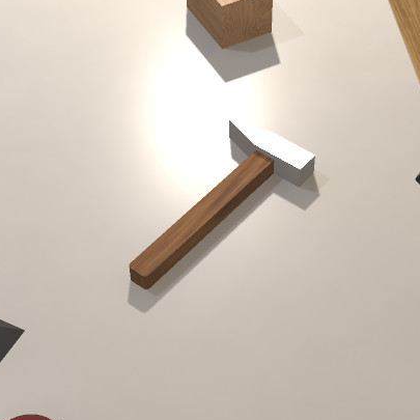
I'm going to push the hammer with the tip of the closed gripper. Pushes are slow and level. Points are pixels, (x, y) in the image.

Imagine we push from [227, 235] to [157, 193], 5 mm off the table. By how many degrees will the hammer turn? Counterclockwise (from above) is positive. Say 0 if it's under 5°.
-37
